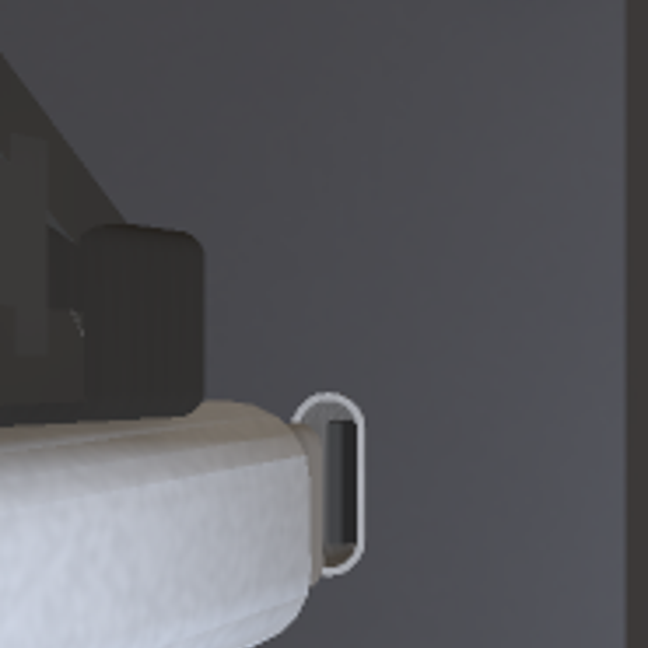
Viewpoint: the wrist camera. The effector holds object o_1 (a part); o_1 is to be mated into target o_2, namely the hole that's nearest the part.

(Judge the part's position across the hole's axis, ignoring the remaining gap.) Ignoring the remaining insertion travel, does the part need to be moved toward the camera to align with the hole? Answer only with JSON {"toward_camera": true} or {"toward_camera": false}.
{"toward_camera": false}
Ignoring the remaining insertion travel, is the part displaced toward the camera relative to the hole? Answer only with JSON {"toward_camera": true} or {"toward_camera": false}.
{"toward_camera": true}
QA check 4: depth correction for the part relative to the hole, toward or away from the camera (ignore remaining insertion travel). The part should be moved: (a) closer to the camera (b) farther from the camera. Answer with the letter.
b
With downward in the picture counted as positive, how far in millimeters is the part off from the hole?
+0.8 mm
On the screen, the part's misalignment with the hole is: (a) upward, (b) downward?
(b) downward
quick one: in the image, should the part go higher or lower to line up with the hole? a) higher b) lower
a
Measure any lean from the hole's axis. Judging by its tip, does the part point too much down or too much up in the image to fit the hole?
up
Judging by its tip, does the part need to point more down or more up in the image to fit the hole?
down
